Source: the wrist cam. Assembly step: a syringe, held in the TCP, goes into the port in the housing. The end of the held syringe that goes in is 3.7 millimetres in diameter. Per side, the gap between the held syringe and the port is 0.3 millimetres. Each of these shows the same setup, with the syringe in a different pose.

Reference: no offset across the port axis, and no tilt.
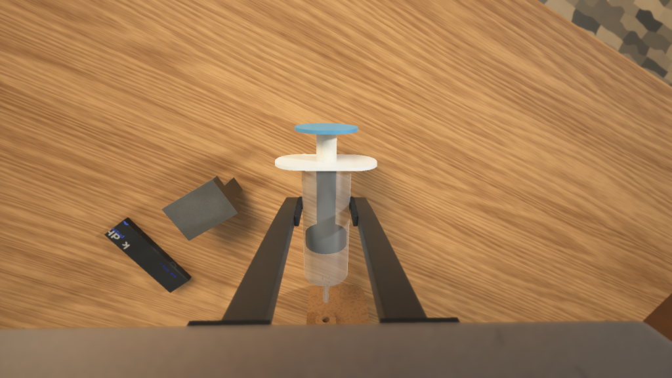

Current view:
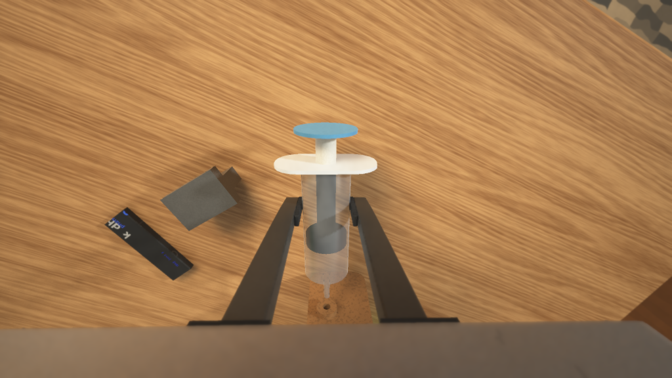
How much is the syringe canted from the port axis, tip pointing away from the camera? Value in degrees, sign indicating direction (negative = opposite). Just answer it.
0
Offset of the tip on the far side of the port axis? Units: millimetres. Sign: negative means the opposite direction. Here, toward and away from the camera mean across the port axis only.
-0.1
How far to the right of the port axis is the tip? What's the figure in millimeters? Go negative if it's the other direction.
0.0
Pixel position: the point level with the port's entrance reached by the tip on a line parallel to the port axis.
[326, 306]
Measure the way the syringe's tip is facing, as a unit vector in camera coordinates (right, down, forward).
[-0.01, 0.92, 0.39]
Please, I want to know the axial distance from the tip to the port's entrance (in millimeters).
7.7 mm

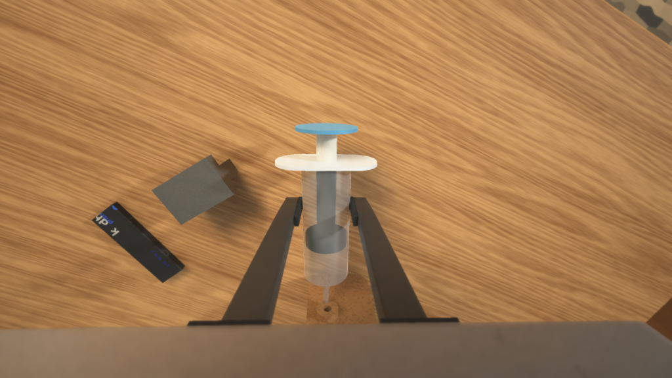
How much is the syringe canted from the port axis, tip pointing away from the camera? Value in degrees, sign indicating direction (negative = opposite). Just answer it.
0
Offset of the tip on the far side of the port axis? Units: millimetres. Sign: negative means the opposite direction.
5.4
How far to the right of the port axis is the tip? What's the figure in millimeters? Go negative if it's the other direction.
-0.9
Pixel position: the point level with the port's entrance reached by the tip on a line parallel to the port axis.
[325, 301]
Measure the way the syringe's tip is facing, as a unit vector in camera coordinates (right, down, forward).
[-0.02, 0.94, 0.33]
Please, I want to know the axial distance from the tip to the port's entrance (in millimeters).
0.2 mm

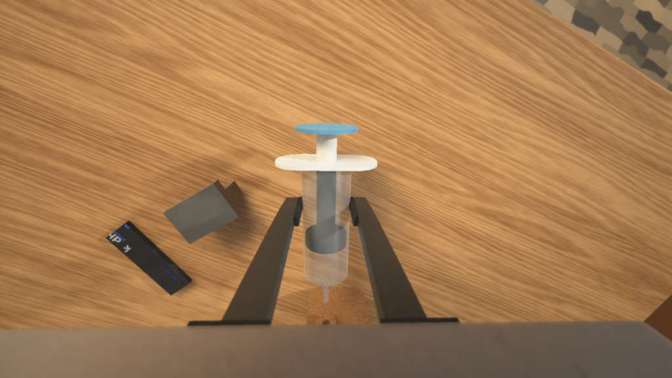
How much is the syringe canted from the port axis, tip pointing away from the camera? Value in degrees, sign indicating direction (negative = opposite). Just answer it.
0
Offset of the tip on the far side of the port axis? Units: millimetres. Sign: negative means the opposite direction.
-0.2
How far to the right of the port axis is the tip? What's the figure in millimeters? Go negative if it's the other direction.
-0.2
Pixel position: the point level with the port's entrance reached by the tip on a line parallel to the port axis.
[325, 322]
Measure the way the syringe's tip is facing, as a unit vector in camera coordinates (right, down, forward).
[-0.02, 0.94, 0.33]
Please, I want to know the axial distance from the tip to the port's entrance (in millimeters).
15.3 mm

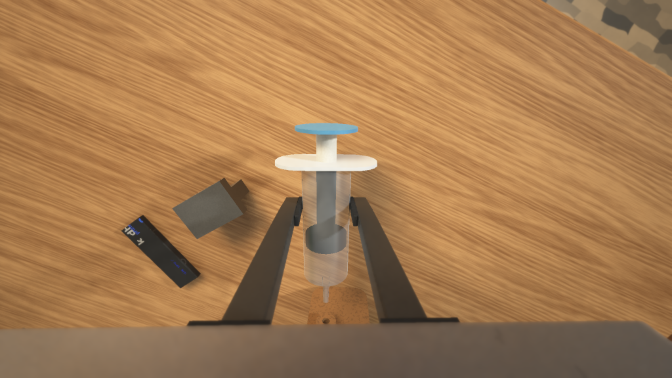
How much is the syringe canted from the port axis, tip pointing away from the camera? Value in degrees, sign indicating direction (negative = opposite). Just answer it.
0
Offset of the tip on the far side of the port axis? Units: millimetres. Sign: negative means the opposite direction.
-1.5
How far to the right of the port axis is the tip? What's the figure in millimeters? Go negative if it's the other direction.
-0.1
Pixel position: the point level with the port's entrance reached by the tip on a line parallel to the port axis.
[325, 323]
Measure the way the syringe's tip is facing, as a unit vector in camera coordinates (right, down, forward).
[-0.02, 0.94, 0.33]
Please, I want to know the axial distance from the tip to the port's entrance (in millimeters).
15.5 mm

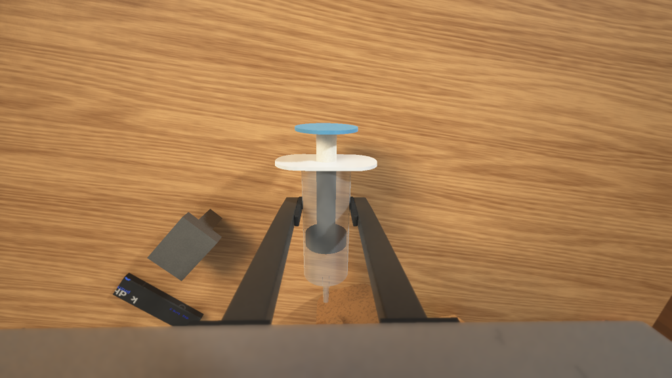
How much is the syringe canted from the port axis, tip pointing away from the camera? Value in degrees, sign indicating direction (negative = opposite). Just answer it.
6
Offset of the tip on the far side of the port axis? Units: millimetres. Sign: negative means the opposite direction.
5.9
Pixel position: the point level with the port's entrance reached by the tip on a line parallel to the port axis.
[332, 318]
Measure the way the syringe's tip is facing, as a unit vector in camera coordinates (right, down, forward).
[-0.02, 0.94, 0.33]
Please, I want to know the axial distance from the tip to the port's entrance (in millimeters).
12.3 mm

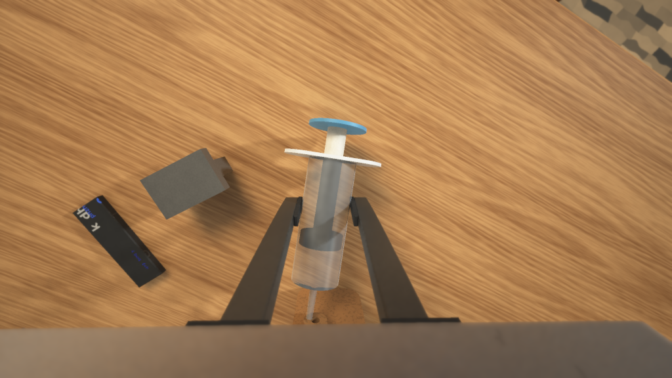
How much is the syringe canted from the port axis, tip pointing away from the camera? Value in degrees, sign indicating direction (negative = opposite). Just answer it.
-10
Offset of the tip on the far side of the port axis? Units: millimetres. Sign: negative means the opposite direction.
0.2
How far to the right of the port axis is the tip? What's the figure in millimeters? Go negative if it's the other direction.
-3.1
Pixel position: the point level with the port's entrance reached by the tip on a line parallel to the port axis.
[309, 319]
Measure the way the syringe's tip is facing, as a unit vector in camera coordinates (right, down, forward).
[-0.15, 0.99, 0.04]
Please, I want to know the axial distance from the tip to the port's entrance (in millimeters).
0.9 mm

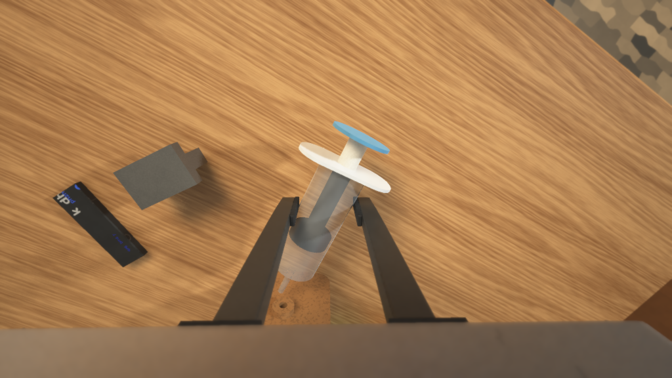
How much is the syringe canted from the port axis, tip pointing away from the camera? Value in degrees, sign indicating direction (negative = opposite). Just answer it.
4
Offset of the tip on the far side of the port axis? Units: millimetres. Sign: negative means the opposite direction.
5.5
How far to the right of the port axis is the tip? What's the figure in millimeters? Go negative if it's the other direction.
-1.8
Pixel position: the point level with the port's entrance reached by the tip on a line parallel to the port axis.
[280, 297]
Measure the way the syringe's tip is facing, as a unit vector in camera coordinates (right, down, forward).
[-0.44, 0.84, 0.31]
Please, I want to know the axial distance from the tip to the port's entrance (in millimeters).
4.5 mm
